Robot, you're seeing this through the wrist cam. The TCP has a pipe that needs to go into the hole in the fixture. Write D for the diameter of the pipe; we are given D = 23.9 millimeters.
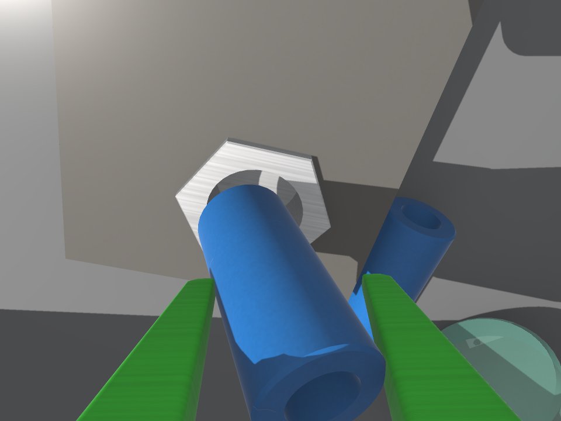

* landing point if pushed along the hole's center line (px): (244, 213)
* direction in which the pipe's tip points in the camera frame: [-0.32, -0.51, 0.80]
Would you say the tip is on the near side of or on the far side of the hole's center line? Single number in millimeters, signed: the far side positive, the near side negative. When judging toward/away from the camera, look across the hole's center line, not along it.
0.4
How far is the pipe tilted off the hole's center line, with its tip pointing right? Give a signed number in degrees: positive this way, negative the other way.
-18
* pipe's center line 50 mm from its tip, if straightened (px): (220, 400)
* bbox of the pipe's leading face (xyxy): [197, 184, 285, 260]
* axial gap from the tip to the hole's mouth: 5.6 mm
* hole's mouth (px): (254, 212)
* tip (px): (243, 224)
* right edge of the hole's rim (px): (302, 218)
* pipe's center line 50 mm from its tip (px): (317, 387)
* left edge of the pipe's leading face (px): (198, 227)
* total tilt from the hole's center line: 18°
